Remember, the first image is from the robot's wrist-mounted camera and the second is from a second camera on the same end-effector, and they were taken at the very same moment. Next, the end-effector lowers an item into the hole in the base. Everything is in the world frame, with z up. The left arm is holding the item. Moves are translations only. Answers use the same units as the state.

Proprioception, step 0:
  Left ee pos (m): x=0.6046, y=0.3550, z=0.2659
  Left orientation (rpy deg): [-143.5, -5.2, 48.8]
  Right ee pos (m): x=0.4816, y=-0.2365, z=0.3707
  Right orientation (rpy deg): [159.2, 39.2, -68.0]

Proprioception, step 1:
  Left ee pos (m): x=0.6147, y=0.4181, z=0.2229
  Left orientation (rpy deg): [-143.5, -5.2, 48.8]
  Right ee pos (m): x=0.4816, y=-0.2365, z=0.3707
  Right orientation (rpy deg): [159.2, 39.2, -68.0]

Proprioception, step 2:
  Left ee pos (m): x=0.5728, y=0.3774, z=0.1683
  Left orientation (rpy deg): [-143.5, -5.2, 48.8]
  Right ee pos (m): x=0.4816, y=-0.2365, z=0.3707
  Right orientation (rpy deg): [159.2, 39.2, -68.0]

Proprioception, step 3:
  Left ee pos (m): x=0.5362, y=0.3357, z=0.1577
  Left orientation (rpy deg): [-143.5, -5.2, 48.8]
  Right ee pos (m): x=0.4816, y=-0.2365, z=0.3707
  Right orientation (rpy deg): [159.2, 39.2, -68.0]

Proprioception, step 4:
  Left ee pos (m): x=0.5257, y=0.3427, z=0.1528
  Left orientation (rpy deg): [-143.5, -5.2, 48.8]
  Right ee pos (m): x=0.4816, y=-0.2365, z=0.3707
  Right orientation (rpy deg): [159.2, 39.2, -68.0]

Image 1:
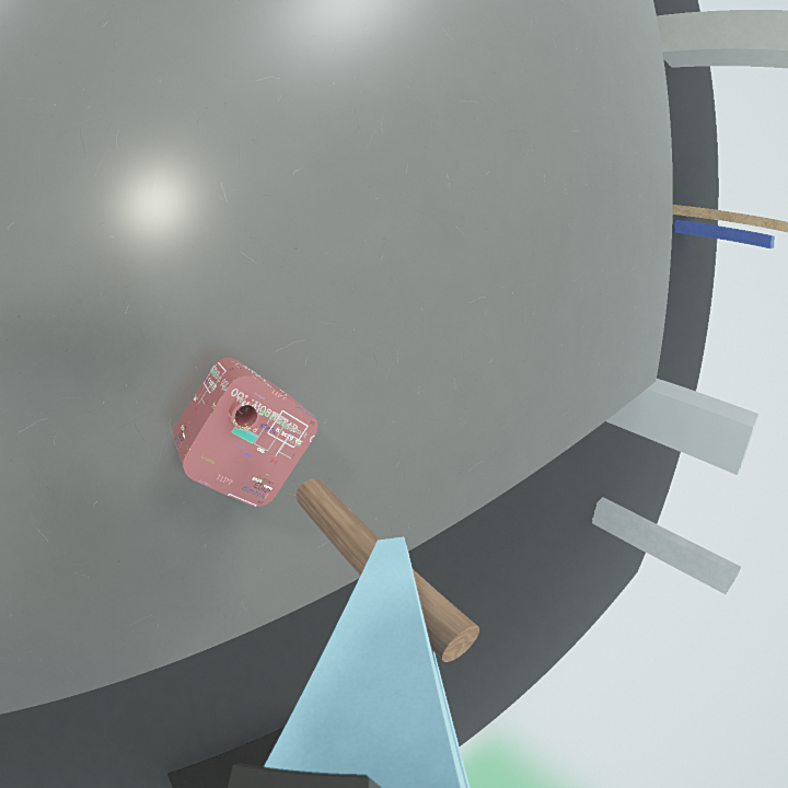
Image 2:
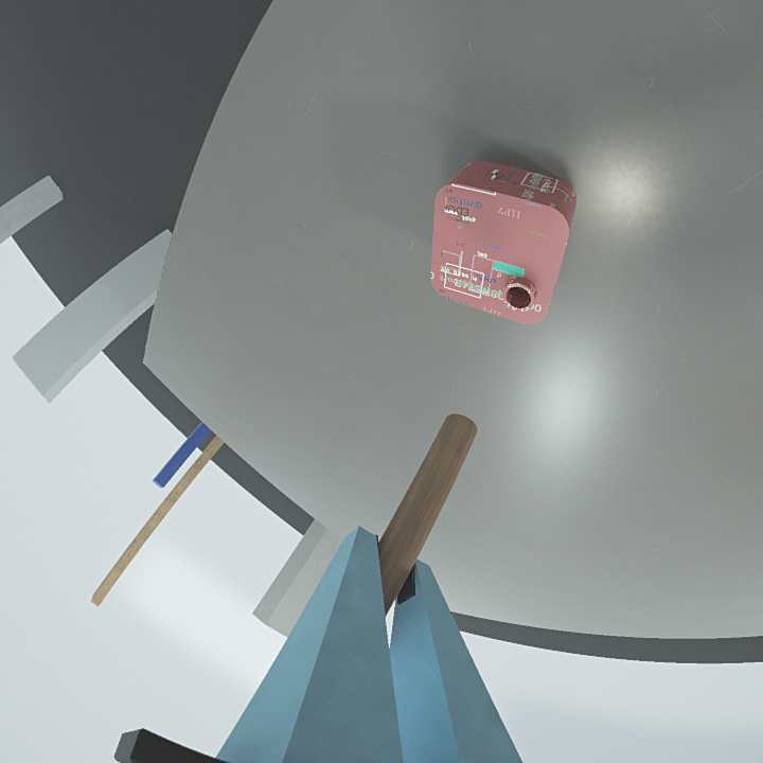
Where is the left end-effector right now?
x=0.5257, y=0.3427, z=0.1528
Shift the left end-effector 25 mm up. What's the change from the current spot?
x=0.0000, y=0.0000, z=0.0250
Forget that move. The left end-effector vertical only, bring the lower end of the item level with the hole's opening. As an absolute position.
x=0.5257, y=0.3427, z=0.0696
